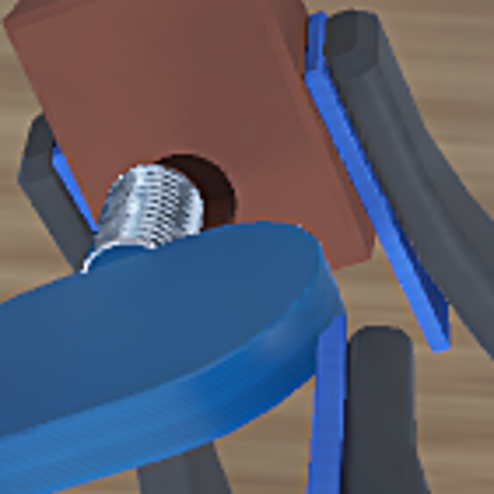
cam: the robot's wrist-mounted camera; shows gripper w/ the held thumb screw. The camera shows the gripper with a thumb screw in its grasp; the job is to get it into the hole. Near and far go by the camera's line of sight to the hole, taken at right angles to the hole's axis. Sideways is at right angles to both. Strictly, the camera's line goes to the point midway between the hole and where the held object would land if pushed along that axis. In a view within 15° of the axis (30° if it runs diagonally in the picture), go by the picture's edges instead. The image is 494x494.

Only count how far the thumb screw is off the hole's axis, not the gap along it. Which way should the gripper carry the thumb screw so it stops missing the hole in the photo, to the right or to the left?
It should carry it to the right.
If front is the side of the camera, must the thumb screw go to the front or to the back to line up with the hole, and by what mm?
To the back, 3.6 mm.
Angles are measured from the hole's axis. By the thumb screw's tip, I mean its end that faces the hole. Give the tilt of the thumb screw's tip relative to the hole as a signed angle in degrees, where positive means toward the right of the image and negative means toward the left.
-4°
